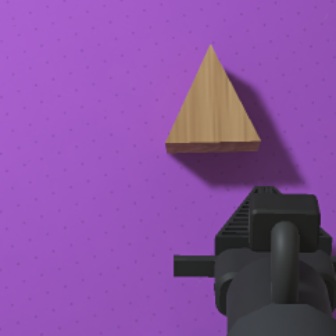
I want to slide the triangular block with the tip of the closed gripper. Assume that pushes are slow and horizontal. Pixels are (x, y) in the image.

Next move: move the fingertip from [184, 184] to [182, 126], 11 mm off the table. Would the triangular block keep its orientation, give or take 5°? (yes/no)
no

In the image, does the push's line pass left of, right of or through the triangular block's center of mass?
Left of it

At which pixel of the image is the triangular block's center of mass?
[211, 115]
